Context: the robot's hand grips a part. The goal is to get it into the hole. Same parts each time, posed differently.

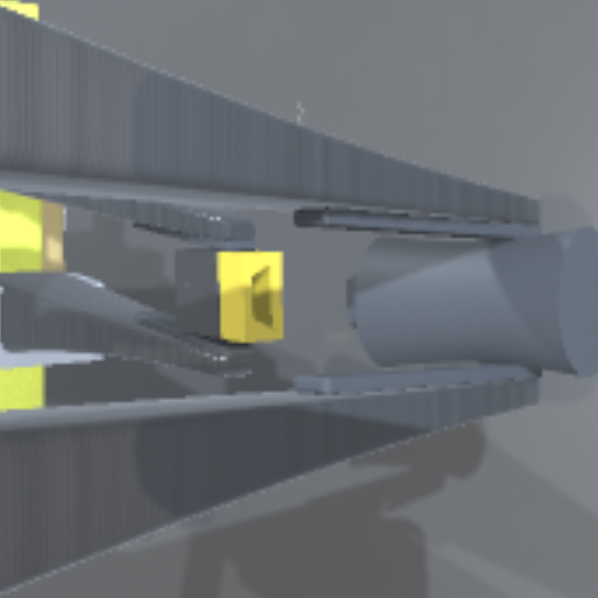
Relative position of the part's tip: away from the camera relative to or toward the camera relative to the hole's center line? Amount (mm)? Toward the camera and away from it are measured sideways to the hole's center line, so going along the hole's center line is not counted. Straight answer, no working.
Toward, 3.3 mm

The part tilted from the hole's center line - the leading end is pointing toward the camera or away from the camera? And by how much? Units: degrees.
Toward, 9 degrees

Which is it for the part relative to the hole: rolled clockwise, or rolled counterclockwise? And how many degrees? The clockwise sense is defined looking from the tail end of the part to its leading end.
Clockwise, 4 degrees

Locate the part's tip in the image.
(351, 301)

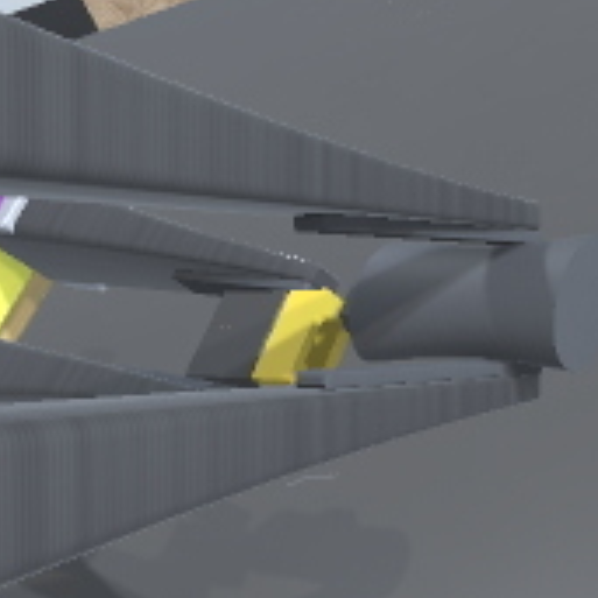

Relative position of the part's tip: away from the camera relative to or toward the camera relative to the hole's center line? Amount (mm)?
Away, 3.1 mm

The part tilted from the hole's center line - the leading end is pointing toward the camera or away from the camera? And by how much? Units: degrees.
Toward, 2 degrees

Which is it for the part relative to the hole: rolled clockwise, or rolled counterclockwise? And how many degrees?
Clockwise, 1 degree

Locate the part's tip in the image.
(351, 301)

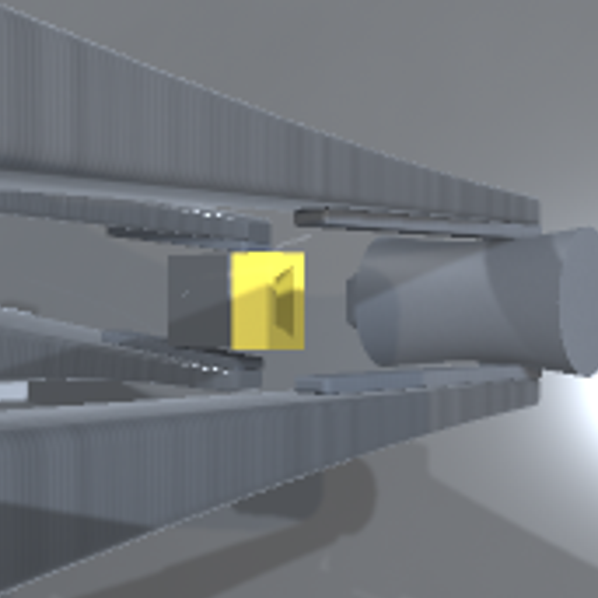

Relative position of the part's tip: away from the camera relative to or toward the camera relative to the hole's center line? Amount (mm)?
0.0 mm

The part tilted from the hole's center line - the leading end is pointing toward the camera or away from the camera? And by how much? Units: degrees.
0 degrees

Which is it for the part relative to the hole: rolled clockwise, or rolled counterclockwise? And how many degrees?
0 degrees

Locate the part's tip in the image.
(351, 301)

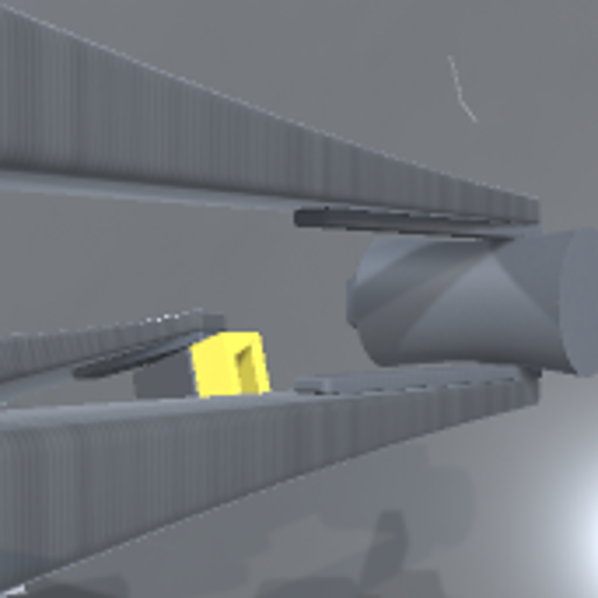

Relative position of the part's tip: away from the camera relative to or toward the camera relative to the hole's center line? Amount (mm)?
Away, 2.4 mm

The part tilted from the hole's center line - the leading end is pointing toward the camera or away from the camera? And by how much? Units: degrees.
Away, 5 degrees

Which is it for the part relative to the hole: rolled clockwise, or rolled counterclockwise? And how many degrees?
Counterclockwise, 1 degree

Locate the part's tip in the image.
(351, 301)

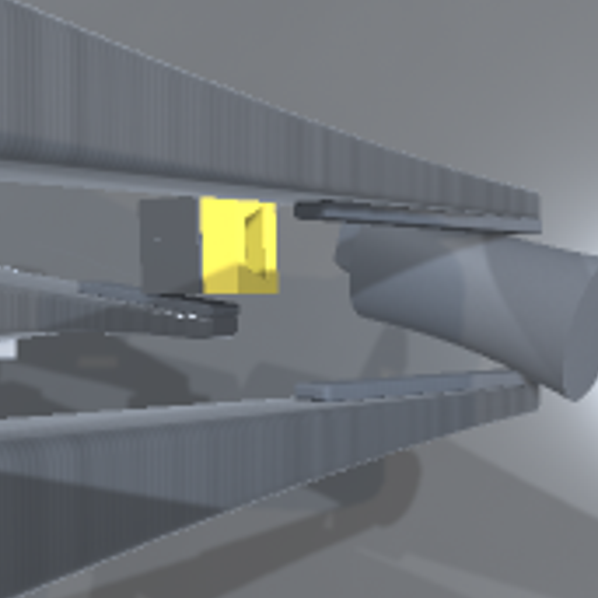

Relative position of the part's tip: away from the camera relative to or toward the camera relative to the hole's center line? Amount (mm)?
Away, 3.9 mm

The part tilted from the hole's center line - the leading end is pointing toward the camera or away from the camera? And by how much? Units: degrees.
Toward, 7 degrees

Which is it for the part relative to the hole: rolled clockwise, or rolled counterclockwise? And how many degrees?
Clockwise, 2 degrees

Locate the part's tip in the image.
(343, 240)
